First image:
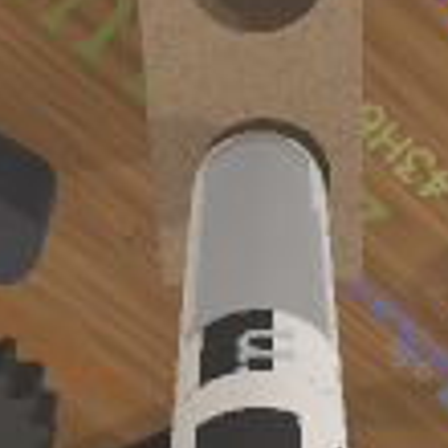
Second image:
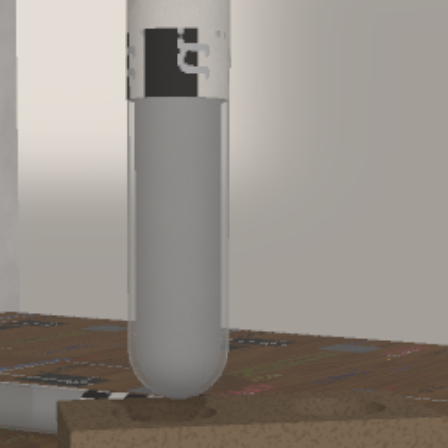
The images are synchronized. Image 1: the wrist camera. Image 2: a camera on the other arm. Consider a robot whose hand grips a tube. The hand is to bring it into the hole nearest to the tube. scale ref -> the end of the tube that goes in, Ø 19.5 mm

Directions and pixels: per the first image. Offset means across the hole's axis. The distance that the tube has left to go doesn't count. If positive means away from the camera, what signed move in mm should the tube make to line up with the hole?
+3.0 mm
